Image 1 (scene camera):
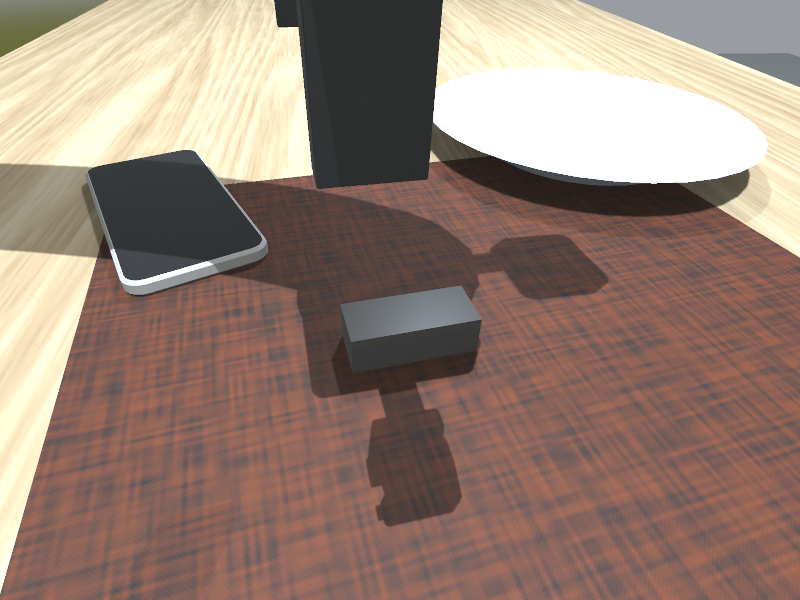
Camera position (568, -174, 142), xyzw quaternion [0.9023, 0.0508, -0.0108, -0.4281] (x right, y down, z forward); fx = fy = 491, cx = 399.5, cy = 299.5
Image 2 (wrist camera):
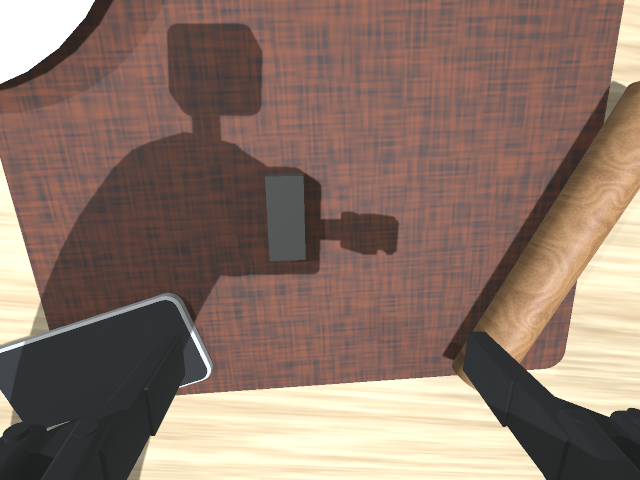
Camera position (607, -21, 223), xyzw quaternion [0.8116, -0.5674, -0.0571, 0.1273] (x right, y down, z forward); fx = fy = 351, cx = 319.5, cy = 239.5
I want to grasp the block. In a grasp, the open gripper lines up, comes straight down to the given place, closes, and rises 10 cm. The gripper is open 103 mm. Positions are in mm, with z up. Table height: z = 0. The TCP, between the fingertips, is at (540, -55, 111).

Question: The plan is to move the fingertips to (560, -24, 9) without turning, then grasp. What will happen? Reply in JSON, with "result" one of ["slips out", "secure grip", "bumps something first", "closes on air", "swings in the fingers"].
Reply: {"result": "secure grip"}

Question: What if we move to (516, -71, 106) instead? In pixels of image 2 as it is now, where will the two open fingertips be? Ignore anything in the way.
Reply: (211, 409) and (468, 403)

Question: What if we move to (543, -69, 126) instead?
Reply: (211, 387) and (524, 381)

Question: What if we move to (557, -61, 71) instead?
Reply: (232, 276) and (453, 275)

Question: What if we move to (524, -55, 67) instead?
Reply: (204, 329) and (411, 327)
